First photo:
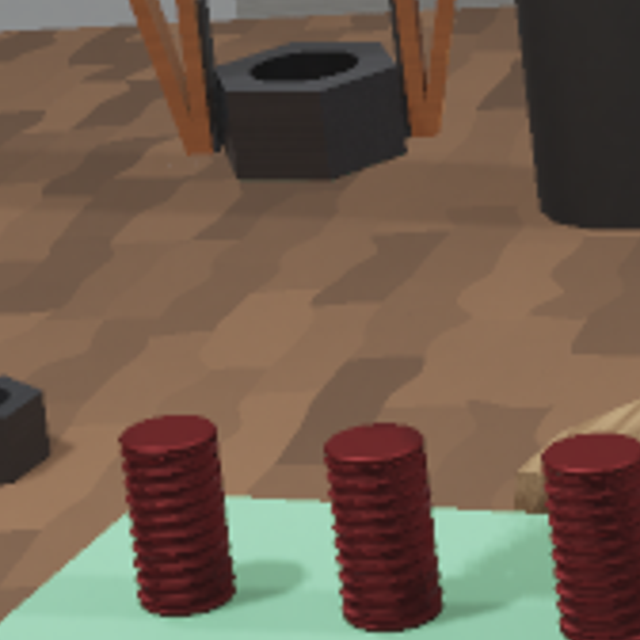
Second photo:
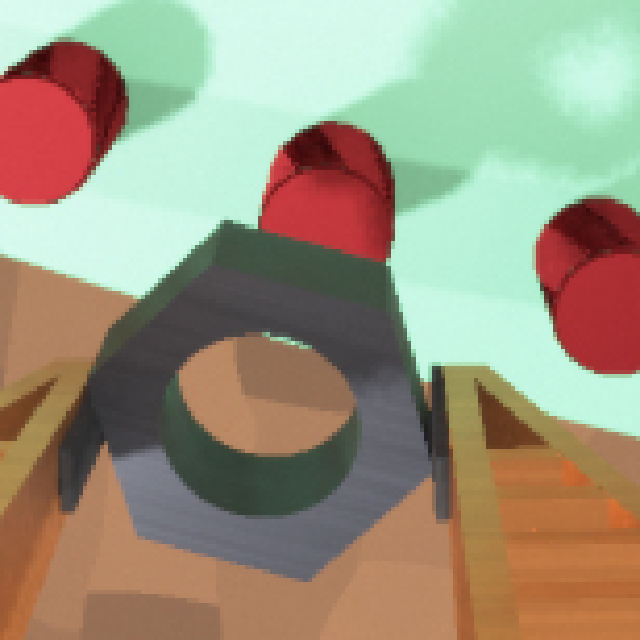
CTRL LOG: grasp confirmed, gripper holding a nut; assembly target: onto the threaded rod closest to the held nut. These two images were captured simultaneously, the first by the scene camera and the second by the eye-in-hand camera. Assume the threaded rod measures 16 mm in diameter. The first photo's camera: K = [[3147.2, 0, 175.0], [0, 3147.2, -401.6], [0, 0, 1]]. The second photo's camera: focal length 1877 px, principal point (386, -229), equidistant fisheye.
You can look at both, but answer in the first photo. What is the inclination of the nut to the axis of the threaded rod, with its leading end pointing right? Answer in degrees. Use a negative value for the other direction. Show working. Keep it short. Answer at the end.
Leading end at (315, 154)
10 mm back along its center line: (307, 89)
If it were straight, that would be at (307, 89)
The difference has a component of 0.4 px left
At about 6.69 px/mm, that's 0.4 / 6.69 = 0.1 mm
Its back end leans asin(0.1 / 10) = 1° that way, so its leading end points right
Final answer: 1
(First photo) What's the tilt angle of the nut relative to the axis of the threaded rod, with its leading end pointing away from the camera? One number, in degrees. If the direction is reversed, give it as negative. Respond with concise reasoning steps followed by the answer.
If it were straight, the nut would be seen about 75° from end-on
It's seen about 73° from end-on
Its back end leans 75 - 73 = 2° towards the camera, so its leading end points away from the camera
Final answer: 2
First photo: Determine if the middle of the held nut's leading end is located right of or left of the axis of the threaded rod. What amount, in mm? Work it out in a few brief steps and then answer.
Leading end at (315, 154), threaded rod at (373, 440)
Gap along the axis ≈ 45.1 mm
Pushed straight on, it lands at (349, 445)
Its miss has a component of 24.3 px left
Scale that way ≈ 6.62 px/mm
Offset = 24.3 / 6.62 = 3.7 mm
Final answer: Left, 3.7 mm
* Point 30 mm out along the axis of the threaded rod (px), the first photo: (350, 247)
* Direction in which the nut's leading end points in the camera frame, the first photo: [0.12, 0.99, 0.11]
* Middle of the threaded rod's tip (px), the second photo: (325, 232)
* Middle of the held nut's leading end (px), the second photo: (270, 371)
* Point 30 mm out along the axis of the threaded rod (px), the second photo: (315, 307)
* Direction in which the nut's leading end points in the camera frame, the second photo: [0.00, -0.04, 1.00]
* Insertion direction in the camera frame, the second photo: [0.00, 0.00, 1.00]
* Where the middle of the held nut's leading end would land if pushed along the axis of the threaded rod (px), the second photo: (294, 246)
